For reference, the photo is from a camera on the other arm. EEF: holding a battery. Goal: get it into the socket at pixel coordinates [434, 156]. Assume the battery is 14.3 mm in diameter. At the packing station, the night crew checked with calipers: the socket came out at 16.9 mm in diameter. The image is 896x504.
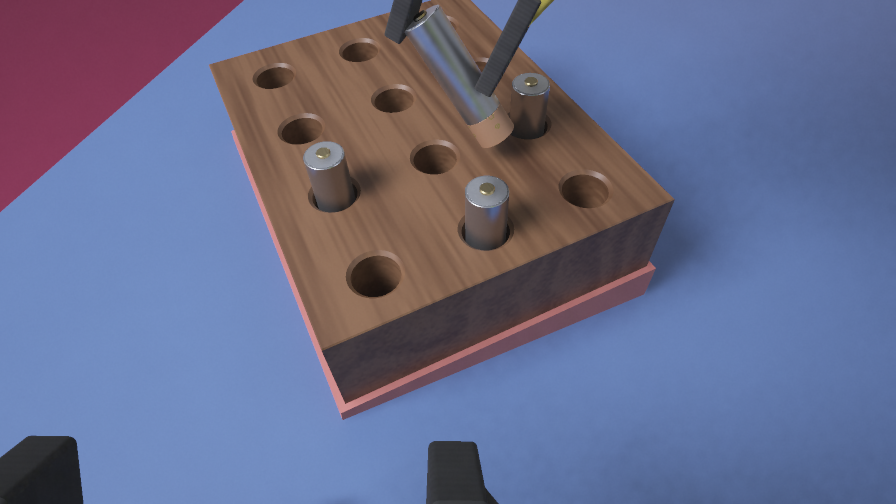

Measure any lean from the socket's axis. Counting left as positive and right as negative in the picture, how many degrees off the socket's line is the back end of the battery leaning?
31°
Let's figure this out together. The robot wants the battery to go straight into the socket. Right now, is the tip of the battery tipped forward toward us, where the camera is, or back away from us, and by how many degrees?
Forward toward us, 15 degrees.
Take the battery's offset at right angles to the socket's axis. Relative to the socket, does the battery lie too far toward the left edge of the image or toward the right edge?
It lies too far toward the right edge.
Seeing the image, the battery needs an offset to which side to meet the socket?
The left
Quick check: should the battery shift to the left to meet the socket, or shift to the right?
It should shift to the left.
